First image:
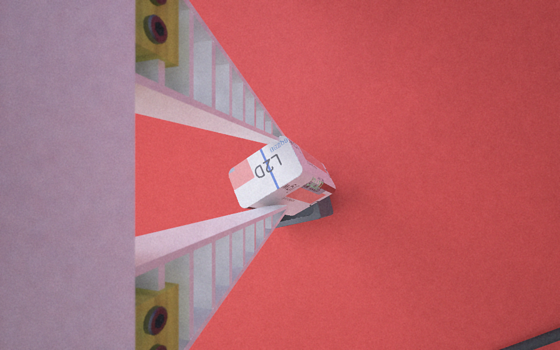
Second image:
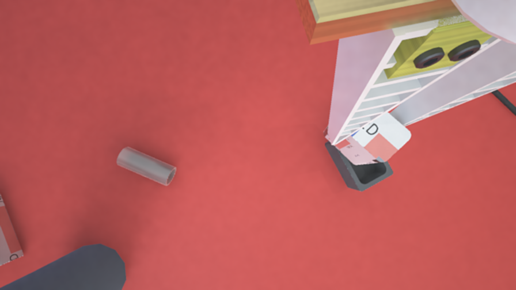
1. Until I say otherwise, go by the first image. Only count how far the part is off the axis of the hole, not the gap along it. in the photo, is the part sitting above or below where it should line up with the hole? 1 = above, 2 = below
1
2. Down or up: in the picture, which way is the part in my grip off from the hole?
up
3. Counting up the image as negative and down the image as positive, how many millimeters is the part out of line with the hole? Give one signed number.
-8.2 mm
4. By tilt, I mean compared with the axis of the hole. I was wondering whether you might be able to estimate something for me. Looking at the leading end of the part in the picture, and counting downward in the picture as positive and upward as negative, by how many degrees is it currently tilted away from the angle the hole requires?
+9°
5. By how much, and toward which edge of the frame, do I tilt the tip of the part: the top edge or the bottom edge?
9° toward the top edge
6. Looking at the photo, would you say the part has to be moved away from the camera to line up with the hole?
Yes
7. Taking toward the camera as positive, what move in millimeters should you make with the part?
-19.6 mm
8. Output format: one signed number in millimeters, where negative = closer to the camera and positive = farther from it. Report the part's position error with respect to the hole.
-19.6
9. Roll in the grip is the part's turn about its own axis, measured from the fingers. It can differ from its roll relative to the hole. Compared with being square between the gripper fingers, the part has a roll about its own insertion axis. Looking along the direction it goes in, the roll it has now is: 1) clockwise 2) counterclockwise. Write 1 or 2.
2
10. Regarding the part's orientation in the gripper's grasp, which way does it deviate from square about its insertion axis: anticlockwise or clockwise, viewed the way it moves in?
Anticlockwise
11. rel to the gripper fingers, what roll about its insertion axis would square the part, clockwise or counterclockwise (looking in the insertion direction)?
clockwise
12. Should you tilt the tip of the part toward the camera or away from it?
toward
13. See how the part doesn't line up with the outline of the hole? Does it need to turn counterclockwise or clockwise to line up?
clockwise
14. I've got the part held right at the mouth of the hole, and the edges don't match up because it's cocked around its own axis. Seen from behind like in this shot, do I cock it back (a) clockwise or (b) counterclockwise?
a
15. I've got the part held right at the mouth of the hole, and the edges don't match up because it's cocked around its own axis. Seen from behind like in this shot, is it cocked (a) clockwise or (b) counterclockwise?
b
